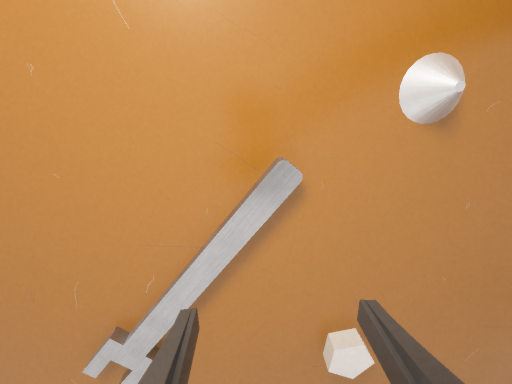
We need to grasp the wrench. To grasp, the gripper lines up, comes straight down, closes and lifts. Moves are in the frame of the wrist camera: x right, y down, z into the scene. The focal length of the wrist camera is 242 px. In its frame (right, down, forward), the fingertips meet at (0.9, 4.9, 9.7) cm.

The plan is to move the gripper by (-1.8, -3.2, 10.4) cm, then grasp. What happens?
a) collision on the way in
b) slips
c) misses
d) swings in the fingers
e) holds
d
